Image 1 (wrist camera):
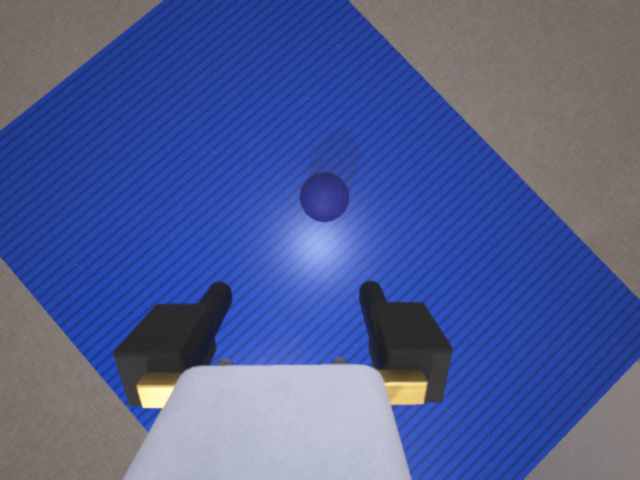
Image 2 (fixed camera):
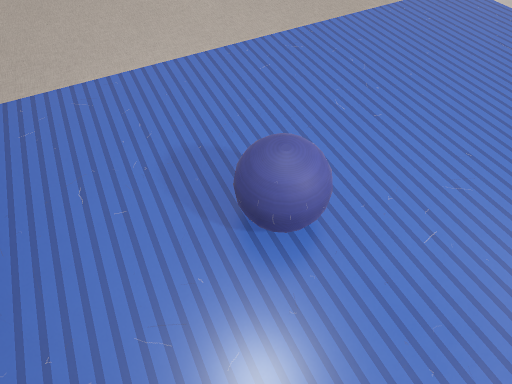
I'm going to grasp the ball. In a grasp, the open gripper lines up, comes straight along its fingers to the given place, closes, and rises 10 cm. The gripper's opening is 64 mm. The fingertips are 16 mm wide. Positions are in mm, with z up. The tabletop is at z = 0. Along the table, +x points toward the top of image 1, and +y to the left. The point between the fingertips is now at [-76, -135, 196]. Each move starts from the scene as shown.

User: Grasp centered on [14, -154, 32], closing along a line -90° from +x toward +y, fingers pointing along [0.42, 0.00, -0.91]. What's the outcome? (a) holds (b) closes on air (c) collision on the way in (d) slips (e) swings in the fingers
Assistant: a

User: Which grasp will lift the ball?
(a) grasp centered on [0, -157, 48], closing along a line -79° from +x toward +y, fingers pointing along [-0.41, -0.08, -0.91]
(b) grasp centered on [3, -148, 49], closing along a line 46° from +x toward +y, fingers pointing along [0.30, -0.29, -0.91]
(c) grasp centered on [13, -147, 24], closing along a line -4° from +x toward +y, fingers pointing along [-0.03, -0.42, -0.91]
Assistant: (c)

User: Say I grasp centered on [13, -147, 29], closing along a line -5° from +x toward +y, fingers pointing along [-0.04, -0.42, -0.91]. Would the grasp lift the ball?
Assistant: Yes.
